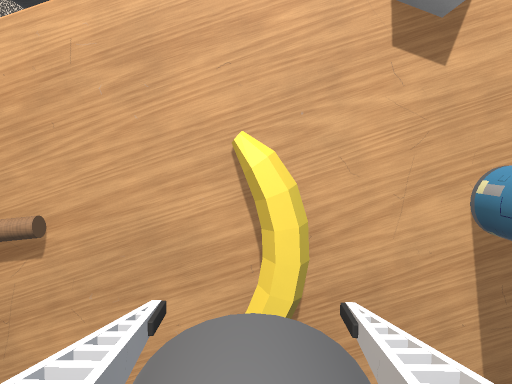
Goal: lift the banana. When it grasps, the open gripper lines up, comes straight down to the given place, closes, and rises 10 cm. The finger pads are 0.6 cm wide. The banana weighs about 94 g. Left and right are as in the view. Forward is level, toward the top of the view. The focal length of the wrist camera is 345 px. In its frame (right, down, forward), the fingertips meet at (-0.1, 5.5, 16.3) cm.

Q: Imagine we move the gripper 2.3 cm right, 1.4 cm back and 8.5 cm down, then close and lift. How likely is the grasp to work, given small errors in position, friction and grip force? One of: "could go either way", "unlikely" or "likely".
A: likely

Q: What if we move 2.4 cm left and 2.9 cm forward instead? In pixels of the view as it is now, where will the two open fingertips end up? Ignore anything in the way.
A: (113, 247) and (289, 249)

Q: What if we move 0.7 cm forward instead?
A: (166, 292) and (340, 294)

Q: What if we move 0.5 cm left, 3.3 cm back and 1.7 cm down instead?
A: (166, 352) and (320, 354)
